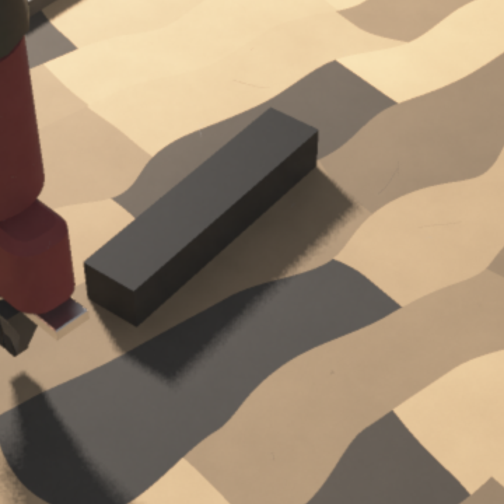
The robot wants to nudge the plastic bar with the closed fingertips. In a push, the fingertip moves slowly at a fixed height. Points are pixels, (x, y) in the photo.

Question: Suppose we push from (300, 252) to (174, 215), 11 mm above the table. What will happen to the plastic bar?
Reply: It slides, and turns clockwise by about 15° (seen from above).
